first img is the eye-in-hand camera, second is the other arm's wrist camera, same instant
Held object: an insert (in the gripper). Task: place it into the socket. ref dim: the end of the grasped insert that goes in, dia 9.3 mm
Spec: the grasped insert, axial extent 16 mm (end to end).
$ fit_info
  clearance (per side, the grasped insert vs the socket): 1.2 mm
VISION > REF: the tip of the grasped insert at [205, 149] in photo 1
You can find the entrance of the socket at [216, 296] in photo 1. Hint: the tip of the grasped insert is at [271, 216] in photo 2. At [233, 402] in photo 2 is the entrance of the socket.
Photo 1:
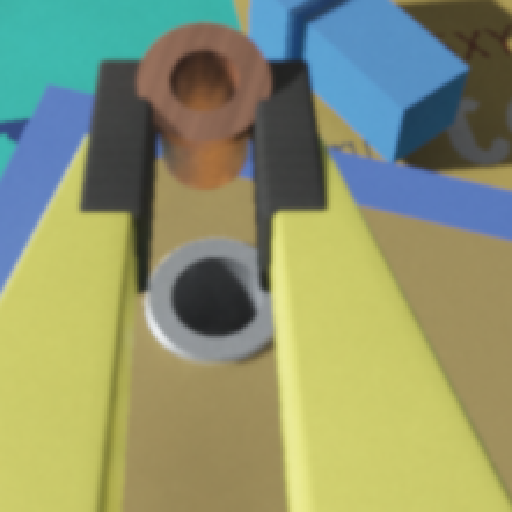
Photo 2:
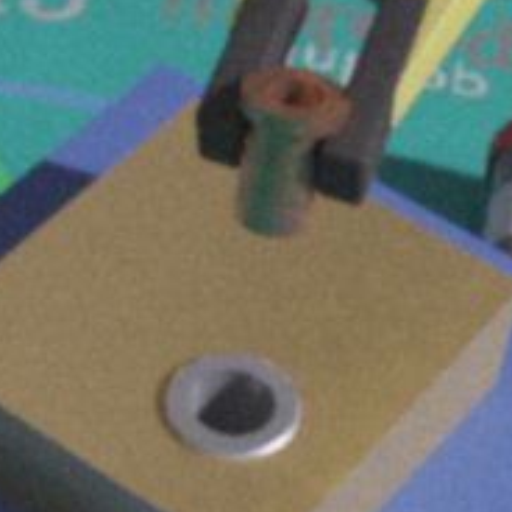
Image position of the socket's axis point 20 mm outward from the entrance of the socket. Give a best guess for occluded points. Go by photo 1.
[218, 209]

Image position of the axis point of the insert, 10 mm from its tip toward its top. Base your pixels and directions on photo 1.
[204, 108]

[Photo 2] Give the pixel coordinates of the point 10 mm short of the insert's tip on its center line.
[286, 141]

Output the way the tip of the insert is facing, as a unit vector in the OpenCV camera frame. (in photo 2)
[-0.13, 0.70, 0.70]

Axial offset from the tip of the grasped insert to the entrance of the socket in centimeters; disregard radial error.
3.33 cm

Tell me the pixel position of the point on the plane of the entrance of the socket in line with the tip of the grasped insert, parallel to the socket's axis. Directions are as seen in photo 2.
[246, 399]

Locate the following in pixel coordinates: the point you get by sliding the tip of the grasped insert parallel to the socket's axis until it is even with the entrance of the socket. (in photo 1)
[204, 304]

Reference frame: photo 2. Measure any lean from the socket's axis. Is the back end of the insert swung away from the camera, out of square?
Yes

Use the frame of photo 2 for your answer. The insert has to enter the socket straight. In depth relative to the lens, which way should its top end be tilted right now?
Toward the lens

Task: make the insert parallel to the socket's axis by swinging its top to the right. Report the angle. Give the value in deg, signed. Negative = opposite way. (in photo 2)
-4

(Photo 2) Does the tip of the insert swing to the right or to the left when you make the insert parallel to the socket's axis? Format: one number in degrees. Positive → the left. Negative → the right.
-4

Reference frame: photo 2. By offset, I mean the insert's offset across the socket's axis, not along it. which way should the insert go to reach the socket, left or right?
left

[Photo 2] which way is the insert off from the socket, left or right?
right

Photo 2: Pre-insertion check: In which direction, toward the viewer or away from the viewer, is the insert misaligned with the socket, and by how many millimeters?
Away from the viewer, 0.8 mm
